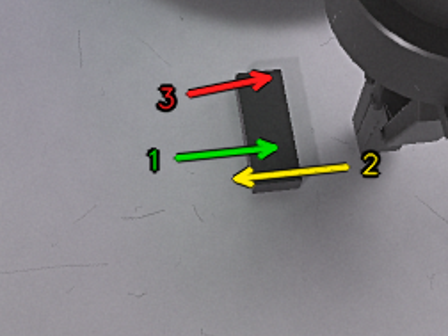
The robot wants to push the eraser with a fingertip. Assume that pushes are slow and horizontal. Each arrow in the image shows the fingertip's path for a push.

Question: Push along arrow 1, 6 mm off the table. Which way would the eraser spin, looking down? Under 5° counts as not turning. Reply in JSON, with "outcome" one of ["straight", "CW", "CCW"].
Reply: {"outcome": "CCW"}
